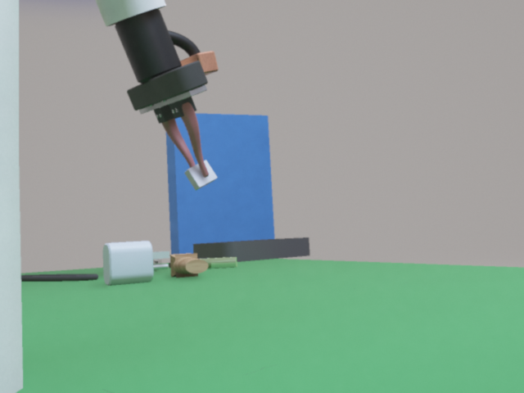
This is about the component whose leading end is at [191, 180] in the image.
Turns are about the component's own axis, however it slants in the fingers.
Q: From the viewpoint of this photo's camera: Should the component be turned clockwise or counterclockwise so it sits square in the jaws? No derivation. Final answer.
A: Clockwise
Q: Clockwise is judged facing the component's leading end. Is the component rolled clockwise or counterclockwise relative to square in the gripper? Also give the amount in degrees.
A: 18° counterclockwise
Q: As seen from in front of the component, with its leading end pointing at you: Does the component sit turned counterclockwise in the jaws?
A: Yes
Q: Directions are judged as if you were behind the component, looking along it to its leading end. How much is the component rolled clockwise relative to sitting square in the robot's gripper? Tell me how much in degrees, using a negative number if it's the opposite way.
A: 18
